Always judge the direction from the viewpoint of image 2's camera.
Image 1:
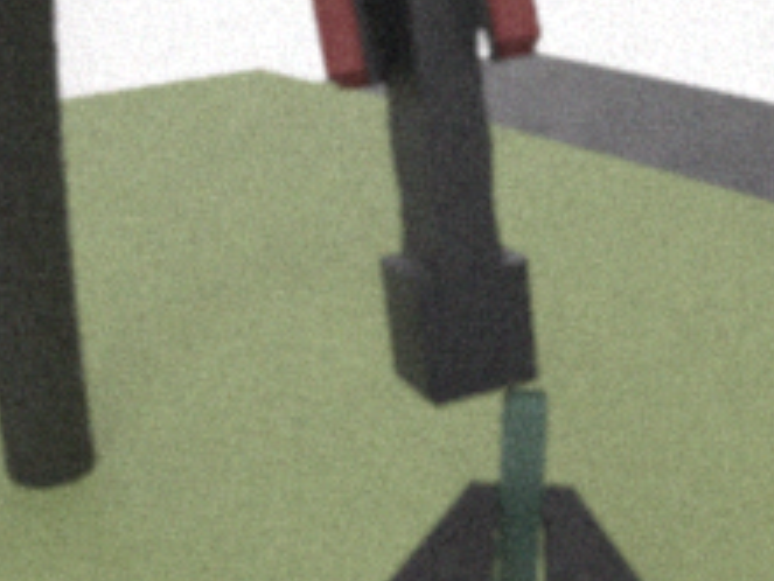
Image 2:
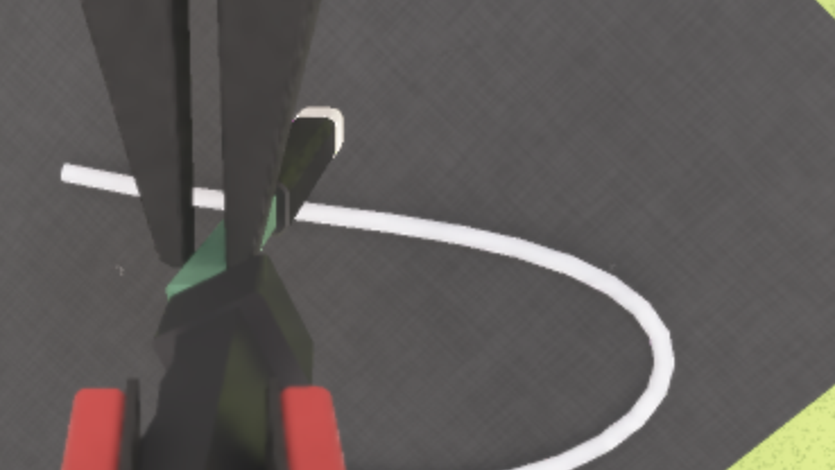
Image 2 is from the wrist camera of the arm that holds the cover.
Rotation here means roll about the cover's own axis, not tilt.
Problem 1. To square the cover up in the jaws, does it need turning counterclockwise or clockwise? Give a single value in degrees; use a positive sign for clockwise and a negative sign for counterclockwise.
27
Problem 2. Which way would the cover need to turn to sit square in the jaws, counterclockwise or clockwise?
clockwise
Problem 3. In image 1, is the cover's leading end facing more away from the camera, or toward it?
away
